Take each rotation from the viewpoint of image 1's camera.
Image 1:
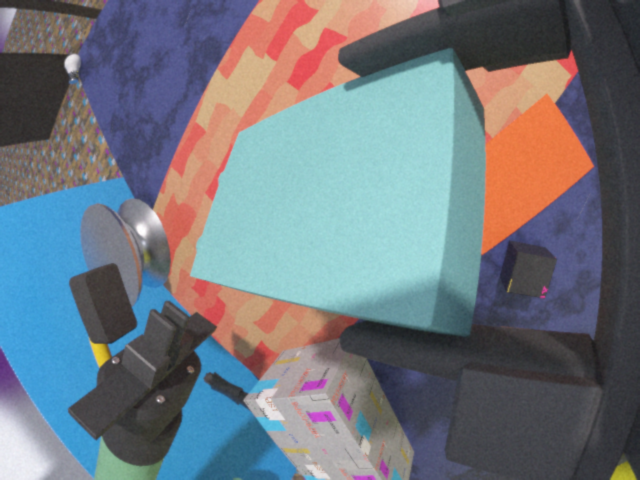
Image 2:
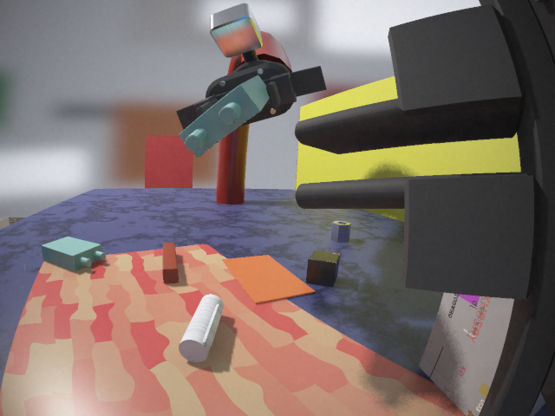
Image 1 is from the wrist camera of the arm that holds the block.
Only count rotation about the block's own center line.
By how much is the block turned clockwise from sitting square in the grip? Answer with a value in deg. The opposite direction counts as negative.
19.1
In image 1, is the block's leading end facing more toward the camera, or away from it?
Away
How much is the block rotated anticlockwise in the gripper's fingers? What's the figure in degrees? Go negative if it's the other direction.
-19.1
